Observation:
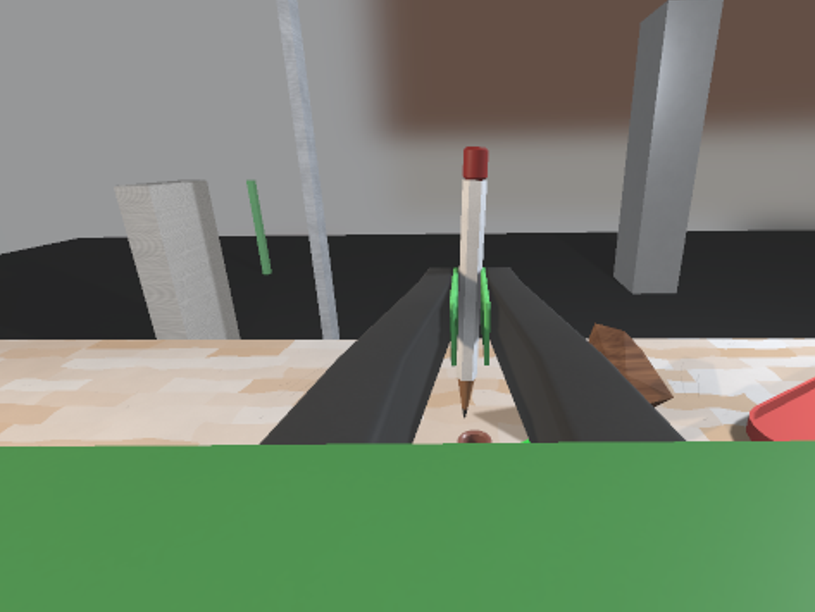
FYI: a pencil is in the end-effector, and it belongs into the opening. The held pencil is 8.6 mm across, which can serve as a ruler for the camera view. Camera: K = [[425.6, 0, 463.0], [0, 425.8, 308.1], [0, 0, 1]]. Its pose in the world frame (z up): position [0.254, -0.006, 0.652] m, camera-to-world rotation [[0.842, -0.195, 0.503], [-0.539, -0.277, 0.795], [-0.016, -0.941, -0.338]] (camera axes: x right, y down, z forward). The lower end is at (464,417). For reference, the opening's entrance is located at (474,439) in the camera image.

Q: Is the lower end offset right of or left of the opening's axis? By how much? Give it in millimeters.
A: Left, 4 mm
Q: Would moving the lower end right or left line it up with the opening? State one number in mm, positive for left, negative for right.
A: -4
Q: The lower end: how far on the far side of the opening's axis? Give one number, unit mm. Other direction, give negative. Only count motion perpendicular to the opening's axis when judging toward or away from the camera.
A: +2
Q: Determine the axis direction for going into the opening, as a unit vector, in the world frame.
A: [0.00, 0.00, -1.00]
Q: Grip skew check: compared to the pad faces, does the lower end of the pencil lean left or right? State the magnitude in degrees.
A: Left, 3 degrees
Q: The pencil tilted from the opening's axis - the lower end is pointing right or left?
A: Left
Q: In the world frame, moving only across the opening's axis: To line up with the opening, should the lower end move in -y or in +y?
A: -y
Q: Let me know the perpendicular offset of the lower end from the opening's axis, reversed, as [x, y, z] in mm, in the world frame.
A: [2.7, -3.5, 0.0]
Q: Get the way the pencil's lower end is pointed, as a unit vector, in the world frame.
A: [-0.05, 0.03, -1.00]
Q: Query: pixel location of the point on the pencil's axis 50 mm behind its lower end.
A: (469,306)
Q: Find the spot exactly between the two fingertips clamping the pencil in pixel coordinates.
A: (469,293)
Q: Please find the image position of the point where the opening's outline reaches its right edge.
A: (486,439)
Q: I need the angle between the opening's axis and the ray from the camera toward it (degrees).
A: 53 degrees
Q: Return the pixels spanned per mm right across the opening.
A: 2.3
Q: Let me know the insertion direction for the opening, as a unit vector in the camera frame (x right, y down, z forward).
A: [0.02, 0.94, 0.34]
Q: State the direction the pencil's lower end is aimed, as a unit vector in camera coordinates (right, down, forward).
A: [-0.04, 0.94, 0.34]
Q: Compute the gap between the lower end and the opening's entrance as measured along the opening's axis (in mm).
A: 10 mm
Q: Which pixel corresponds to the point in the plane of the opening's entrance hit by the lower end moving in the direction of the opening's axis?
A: (464,437)
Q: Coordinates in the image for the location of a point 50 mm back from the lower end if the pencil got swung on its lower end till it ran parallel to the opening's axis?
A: (462,306)
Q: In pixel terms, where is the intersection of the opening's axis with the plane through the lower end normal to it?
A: (474,419)
